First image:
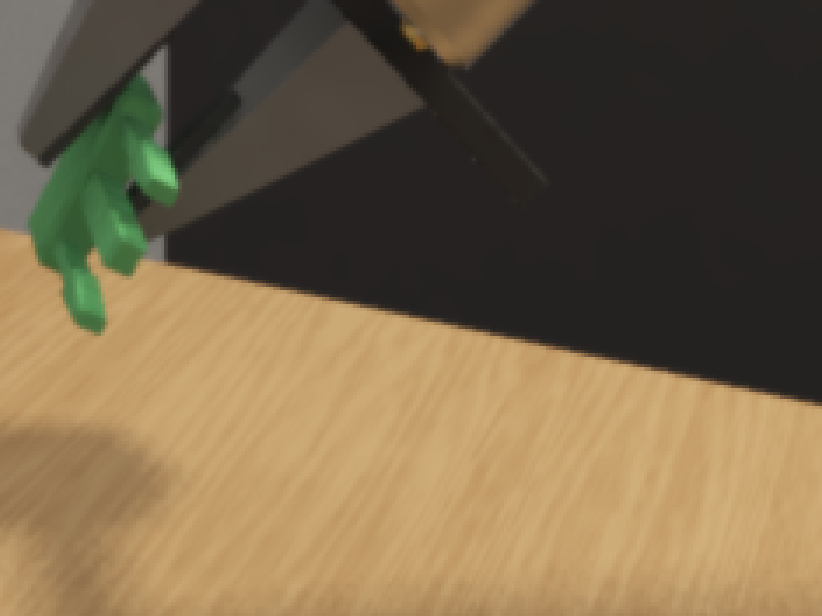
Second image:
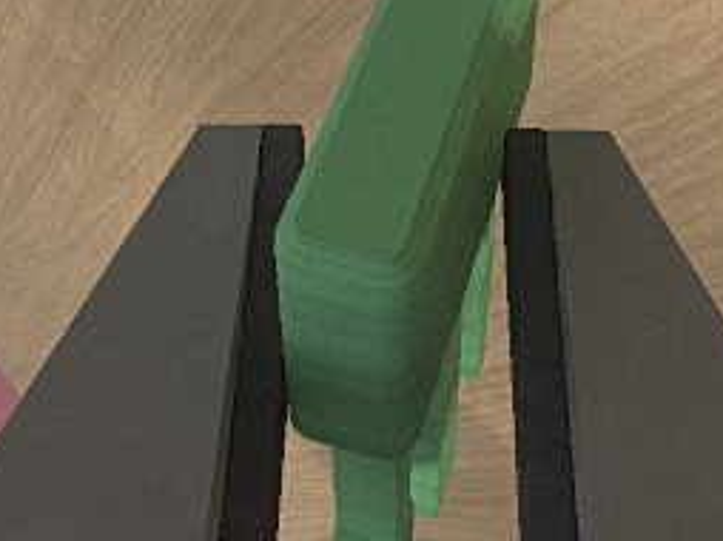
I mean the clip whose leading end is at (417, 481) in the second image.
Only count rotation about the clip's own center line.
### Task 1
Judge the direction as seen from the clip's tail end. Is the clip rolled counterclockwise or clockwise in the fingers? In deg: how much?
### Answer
Clockwise, 16.0°
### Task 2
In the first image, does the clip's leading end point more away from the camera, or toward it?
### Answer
Toward
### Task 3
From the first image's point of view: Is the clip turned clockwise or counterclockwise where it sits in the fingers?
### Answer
Counterclockwise
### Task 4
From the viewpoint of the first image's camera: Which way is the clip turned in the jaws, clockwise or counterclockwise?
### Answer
Counterclockwise
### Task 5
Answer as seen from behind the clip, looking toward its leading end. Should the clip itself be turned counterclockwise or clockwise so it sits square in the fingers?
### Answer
Counterclockwise
